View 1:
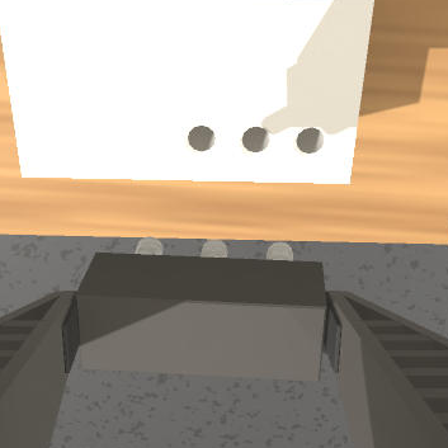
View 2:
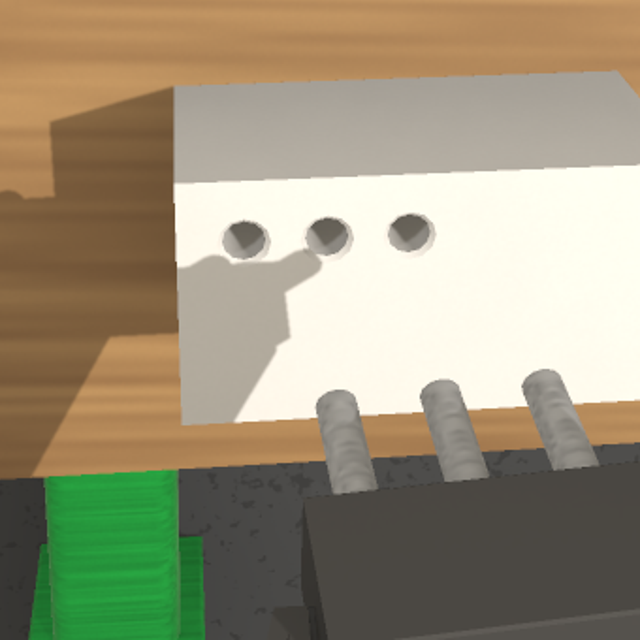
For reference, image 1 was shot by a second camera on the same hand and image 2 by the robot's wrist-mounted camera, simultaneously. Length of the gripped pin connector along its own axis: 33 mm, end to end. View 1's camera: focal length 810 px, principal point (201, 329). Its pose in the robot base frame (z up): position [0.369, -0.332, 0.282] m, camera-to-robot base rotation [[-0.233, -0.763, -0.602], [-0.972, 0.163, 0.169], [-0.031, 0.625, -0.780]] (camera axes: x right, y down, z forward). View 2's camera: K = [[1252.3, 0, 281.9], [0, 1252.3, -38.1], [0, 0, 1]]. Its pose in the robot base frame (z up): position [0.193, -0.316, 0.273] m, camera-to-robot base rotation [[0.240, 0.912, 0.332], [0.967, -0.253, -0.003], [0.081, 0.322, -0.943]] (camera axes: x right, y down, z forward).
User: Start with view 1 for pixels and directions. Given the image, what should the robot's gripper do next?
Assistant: Tilt the gripped pin connector's rear end 3° right and 9° to the far side, pivoting on its leading end. Shift the gripped pin connector 8.4 mm right and 3.0 mm to the near side. Then push it straight in.
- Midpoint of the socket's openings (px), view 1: (256, 141)
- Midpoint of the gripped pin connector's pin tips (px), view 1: (214, 251)
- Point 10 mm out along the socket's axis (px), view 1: (257, 162)
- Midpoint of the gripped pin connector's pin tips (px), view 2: (439, 394)
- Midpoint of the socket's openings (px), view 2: (327, 239)
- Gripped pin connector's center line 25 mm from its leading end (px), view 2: (503, 592)
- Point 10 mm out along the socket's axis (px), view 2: (335, 278)
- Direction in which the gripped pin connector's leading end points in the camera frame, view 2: [-0.14, -0.46, 0.88]
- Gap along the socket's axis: 39.4 mm
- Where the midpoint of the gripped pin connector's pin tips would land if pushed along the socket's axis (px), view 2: (385, 216)
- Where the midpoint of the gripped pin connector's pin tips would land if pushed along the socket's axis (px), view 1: (218, 154)
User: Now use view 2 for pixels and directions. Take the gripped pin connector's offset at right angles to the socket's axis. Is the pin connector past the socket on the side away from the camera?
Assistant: No
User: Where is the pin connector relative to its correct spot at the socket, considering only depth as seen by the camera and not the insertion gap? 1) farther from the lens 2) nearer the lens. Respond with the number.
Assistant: 2
